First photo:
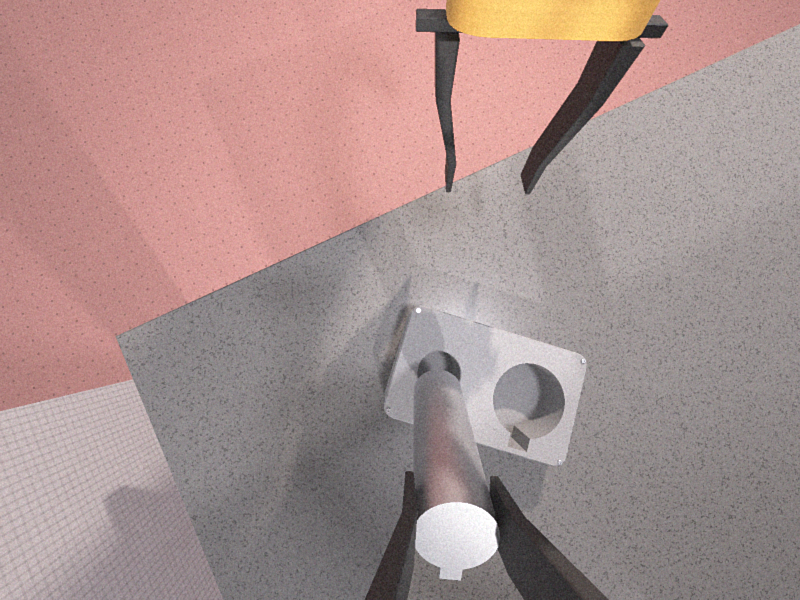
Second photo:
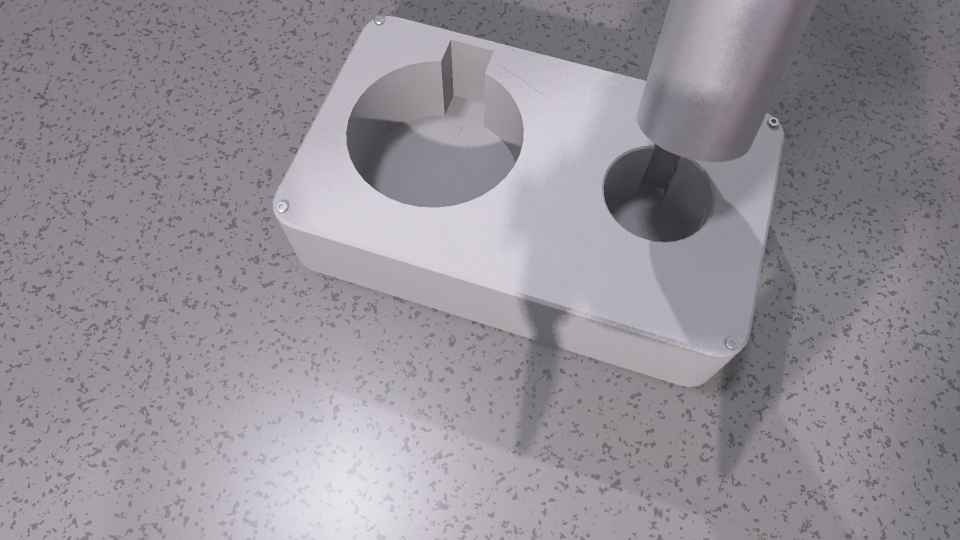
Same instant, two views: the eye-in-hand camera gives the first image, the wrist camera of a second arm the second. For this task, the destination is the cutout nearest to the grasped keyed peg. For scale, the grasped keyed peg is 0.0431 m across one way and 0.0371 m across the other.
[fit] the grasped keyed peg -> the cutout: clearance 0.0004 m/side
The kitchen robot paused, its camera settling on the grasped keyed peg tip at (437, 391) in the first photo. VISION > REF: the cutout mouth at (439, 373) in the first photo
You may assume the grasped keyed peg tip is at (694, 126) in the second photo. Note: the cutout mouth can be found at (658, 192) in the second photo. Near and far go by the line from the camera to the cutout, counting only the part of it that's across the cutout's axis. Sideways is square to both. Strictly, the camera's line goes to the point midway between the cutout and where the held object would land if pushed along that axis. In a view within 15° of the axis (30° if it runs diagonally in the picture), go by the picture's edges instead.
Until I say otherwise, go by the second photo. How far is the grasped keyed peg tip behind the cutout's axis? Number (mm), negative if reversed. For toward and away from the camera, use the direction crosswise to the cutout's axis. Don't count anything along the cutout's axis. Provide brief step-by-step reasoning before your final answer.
The second photo: leading end at (694, 126), cutout at (658, 192)
The first photo: leading end at (437, 391), cutout at (439, 373)
Let g be the gap along the axis, d the offset away from the second photo's camera, and s the offset to the right in the second photo
s ≈ 1.5 mm
In the second photo it looks 23.3 mm out along the axis: 0.56 g + 0.83 d = 23.3
In the first photo it looks -10.4 mm across the axis (right is positive): -0.93 d - 0.38 s = -10.4
Solving: g = 25.9 mm, d = 10.6 mm
Answer: 10.6
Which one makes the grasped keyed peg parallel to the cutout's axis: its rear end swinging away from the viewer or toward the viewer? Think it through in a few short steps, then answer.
Leading end at (694, 126)
30 mm back along its center line: (727, 38)
If it were straight, that would be at (724, 61)
The difference has a component of 26.9 px away from the viewer
At about 2.68 px/mm, that's 26.9 / 2.68 = 10.0 mm
Its rear end leans asin(10.0 / 30) = 19° that way, so its leading end points toward the viewer
Answer: Toward
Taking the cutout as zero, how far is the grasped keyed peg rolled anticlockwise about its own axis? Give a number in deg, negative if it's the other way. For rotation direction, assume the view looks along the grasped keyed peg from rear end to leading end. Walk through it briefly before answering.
Across its leading end, its midline runs from (637, 119) to (751, 133)
Matched to the cutout, that would run from (637, 112) to (752, 140)
So it's rolled about 13° anticlockwise
Answer: 13
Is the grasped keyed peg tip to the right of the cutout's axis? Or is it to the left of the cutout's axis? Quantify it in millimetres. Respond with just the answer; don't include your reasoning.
Right, 1.5 mm
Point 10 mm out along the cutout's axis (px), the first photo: (441, 375)
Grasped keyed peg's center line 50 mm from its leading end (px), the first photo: (443, 437)
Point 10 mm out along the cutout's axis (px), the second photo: (665, 176)
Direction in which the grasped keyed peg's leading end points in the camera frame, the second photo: [-0.09, 0.69, 0.71]
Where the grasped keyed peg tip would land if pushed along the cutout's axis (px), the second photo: (673, 171)
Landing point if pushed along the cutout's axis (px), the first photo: (432, 383)
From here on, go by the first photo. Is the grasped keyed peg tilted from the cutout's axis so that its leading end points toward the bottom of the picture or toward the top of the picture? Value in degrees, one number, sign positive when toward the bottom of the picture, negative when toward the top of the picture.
-19
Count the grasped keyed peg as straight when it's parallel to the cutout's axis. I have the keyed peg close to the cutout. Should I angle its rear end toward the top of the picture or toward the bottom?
Top
